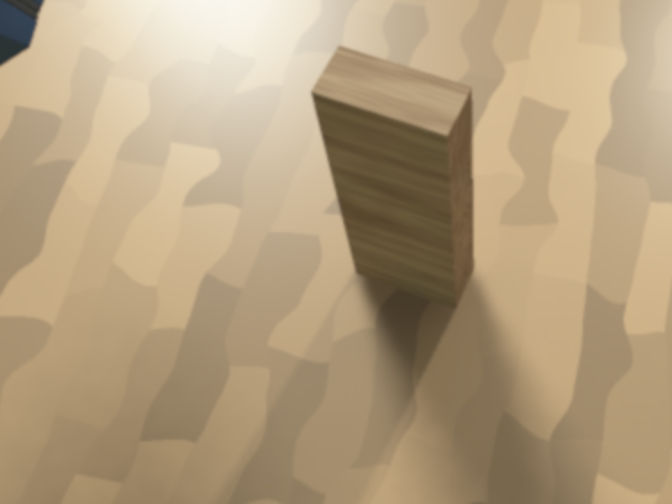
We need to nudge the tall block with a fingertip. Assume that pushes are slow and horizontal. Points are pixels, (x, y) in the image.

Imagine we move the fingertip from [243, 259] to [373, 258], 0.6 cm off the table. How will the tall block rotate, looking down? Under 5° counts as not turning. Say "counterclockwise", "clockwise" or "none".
none
